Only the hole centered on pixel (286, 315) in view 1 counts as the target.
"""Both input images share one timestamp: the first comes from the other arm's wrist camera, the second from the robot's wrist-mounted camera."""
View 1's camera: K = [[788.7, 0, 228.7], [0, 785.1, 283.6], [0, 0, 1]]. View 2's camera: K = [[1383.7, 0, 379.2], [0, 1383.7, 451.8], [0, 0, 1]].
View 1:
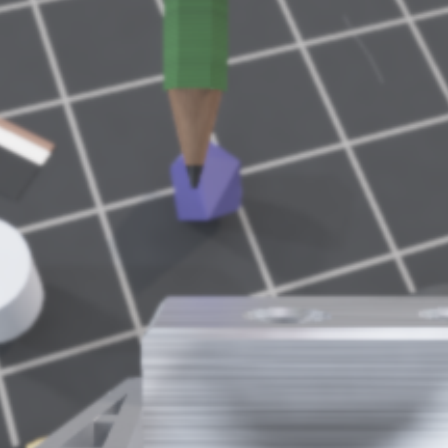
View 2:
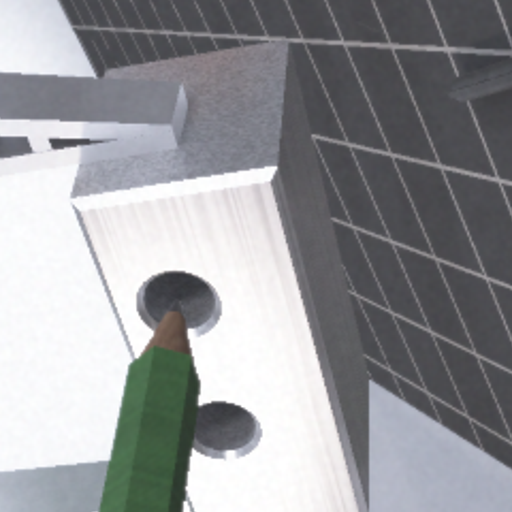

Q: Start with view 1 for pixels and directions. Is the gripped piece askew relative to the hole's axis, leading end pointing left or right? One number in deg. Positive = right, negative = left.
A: -1
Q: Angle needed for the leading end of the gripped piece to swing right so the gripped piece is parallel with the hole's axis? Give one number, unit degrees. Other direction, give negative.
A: 1
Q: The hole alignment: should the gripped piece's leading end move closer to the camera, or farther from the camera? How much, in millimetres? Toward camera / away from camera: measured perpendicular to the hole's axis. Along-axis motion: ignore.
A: 5.7 mm closer
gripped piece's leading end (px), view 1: (194, 189)
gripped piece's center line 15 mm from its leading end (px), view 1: (195, 94)
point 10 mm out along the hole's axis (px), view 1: (287, 252)
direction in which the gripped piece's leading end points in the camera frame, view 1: [-0.01, 0.99, 0.14]
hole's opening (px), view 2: (178, 305)
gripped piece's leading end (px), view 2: (177, 302)
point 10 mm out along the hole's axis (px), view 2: (172, 344)
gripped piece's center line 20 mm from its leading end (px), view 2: (161, 395)
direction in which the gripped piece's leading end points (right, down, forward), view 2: [0.00, -0.70, 0.72]
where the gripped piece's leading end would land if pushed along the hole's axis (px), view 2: (190, 224)
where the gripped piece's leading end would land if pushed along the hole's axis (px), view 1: (195, 309)
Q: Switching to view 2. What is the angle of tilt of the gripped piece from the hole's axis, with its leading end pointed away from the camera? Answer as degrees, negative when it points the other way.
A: -1
